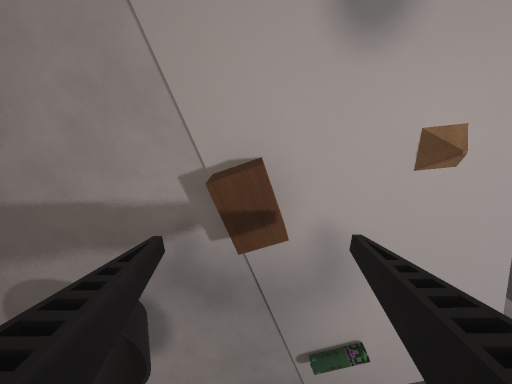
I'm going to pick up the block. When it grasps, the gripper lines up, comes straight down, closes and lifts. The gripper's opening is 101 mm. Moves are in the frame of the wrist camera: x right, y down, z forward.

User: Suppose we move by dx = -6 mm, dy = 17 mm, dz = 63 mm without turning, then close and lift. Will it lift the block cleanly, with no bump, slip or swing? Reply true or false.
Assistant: false

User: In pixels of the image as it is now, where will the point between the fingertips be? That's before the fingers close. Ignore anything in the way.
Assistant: (249, 244)

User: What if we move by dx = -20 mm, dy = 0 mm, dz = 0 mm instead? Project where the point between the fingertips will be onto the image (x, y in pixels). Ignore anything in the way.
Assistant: (219, 243)

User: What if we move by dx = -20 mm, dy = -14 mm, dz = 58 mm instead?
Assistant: (232, 207)

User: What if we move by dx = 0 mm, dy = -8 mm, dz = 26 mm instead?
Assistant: (256, 221)

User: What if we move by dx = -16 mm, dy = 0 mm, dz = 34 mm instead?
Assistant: (233, 230)
